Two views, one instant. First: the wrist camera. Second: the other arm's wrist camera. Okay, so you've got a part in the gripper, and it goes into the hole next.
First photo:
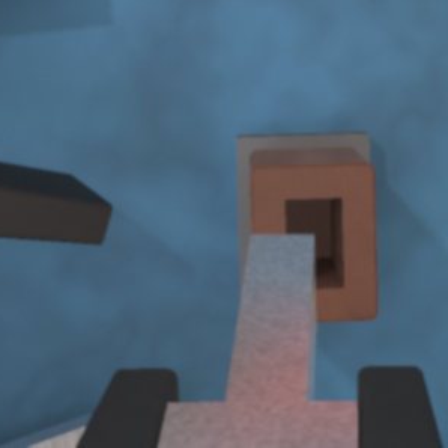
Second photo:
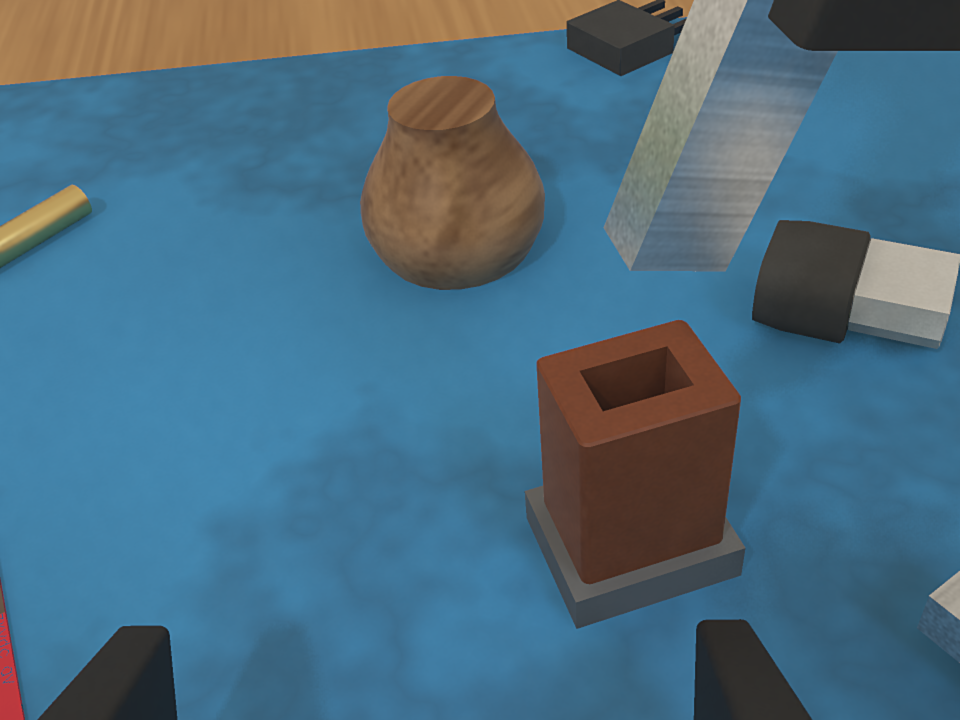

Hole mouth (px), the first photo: (314,244)
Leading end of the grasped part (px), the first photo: (283,280)
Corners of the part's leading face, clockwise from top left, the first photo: (250,234), (314,234), (316,325), (254,325)
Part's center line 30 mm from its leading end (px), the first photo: (272,404)
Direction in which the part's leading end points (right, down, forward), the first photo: [0.01, -0.30, 0.95]
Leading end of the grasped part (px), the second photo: (664,249)
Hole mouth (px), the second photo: (635,377)
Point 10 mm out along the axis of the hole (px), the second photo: (637,327)
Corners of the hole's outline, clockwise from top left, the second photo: (579,370), (667,346), (694,385), (602,411)
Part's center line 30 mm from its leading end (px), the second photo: (762,31)
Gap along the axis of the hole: 27.8 mm
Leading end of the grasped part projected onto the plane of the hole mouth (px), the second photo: (656,402)
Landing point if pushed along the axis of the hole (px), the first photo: (278,249)
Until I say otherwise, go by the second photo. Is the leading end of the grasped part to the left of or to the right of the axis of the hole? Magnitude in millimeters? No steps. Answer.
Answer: Right, 3.1 mm
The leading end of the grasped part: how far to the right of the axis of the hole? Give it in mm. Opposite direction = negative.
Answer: 3.1
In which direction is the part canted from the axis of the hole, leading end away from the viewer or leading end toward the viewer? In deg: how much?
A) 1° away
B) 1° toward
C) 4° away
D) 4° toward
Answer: D
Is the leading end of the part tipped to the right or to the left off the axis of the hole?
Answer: Left
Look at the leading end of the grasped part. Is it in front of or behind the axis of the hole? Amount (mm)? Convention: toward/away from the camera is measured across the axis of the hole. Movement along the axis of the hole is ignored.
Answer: In front, 4.9 mm
